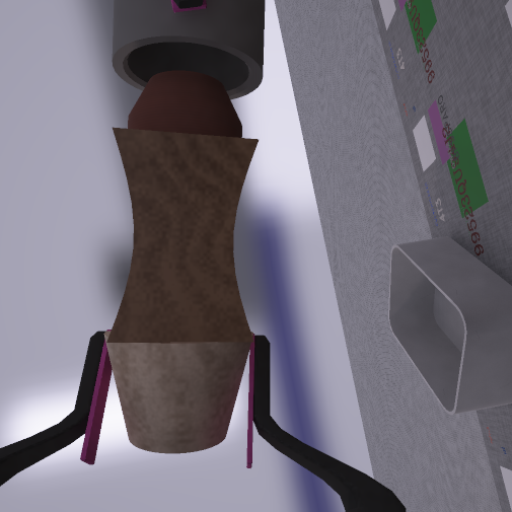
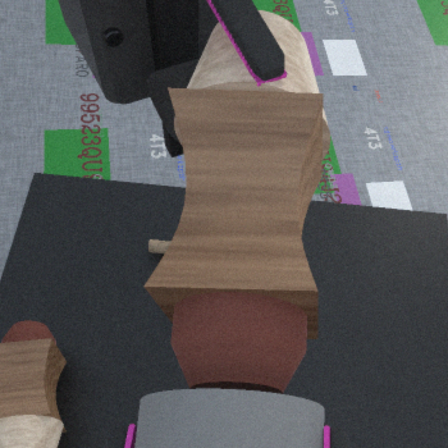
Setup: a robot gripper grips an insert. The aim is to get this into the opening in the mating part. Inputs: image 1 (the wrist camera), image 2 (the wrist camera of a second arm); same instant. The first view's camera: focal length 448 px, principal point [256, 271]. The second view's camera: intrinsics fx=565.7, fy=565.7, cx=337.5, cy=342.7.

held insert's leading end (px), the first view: [187, 87]
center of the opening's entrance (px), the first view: [189, 74]
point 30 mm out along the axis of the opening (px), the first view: [185, 205]
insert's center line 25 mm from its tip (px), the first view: [184, 196]
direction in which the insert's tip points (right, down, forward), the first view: [0.02, -1.00, 0.00]
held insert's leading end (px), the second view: [236, 391]
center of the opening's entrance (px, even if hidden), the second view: [234, 407]
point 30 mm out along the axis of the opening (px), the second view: [245, 260]
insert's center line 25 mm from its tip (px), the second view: [245, 269]
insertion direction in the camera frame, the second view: [-0.02, 0.96, -0.28]
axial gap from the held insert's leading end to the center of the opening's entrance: 2.9 mm
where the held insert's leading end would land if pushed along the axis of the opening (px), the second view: [235, 406]
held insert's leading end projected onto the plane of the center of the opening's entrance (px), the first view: [187, 74]
